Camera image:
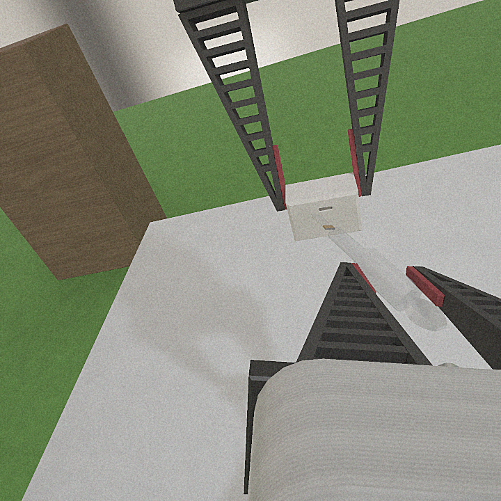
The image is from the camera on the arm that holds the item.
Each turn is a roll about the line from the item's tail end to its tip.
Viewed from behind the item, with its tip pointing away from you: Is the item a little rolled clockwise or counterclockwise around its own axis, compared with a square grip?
clockwise
